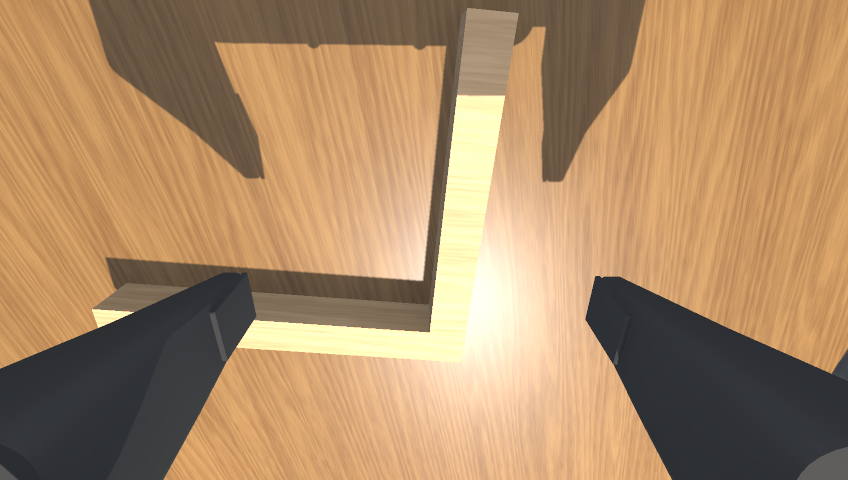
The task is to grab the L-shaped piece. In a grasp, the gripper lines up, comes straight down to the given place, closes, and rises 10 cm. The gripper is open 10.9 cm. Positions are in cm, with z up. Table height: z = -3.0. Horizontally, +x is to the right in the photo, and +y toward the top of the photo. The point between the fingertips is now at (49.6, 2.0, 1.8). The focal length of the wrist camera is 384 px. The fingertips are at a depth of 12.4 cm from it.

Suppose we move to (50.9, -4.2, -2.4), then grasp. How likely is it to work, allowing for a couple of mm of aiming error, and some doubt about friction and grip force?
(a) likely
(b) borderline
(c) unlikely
c

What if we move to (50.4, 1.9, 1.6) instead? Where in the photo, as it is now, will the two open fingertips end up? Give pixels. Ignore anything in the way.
(280, 293) and (610, 296)

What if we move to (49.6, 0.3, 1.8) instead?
(262, 338) and (580, 341)
